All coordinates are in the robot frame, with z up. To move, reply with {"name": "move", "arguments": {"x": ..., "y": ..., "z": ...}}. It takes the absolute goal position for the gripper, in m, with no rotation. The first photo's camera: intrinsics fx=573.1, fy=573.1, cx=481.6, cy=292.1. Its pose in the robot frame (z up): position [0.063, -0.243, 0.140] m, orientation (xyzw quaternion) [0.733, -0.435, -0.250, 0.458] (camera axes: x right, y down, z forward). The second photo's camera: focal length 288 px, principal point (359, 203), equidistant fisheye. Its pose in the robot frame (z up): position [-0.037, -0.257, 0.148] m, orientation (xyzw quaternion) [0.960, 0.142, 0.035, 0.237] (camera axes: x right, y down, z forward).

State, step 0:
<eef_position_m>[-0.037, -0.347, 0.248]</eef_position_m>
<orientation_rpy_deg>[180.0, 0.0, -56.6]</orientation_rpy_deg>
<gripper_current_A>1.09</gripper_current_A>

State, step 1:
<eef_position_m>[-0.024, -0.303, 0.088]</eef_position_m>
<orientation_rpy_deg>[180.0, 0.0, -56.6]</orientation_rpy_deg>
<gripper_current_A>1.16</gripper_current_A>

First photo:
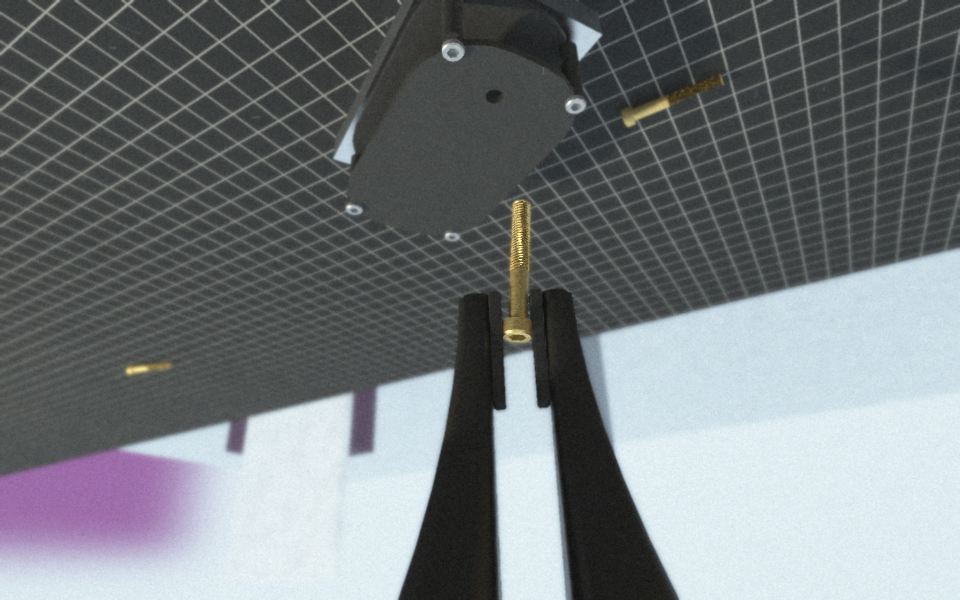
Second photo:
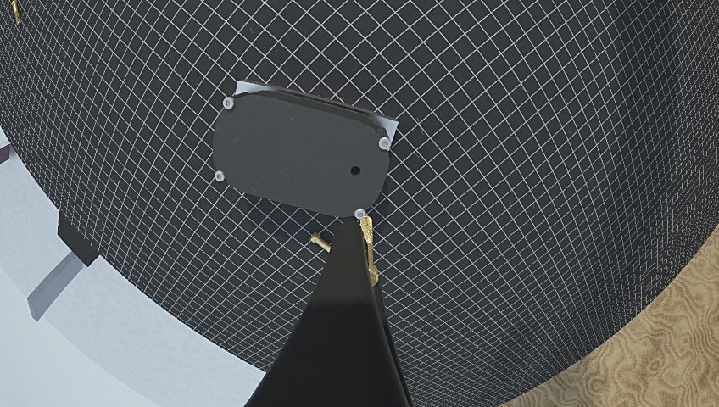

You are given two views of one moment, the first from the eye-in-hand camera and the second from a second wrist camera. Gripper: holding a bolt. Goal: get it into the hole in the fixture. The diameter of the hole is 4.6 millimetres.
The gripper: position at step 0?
[-0.037, -0.347, 0.248]

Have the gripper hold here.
{"name": "move", "arguments": {"x": -0.024, "y": -0.303, "z": 0.088}}

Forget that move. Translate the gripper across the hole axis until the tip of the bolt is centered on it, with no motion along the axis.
{"name": "move", "arguments": {"x": -0.029, "y": -0.301, "z": 0.088}}
